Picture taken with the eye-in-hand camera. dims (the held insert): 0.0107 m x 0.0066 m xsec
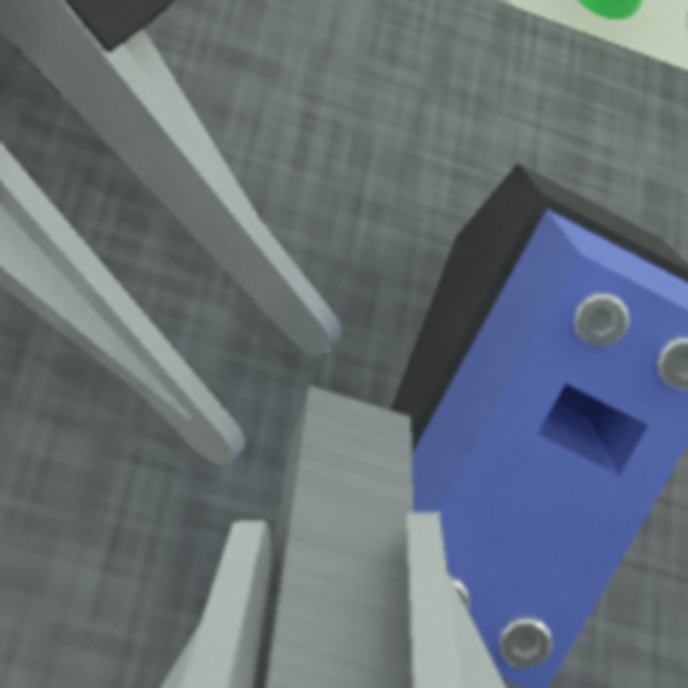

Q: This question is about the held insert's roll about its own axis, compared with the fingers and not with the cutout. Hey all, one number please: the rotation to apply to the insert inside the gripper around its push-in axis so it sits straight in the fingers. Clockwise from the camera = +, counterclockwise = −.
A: -21°
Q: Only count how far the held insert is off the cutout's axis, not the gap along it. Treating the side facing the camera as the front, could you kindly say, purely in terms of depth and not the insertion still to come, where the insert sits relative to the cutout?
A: In front of it
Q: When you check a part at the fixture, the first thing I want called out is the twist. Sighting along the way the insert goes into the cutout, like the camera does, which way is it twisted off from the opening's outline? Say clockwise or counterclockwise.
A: counterclockwise
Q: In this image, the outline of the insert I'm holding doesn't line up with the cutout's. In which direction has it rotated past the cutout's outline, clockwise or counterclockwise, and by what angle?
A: Counterclockwise, 10°.
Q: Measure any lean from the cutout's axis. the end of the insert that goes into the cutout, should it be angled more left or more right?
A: left
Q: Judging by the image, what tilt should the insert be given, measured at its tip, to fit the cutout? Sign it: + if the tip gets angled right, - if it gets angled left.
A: -3°
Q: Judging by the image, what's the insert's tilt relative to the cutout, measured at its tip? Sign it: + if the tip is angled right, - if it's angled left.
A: 3°
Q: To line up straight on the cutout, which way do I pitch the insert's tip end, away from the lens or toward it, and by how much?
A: Away from the lens, 5°
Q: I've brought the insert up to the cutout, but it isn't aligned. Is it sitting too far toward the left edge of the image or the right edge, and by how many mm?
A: The left edge, 25.3 mm
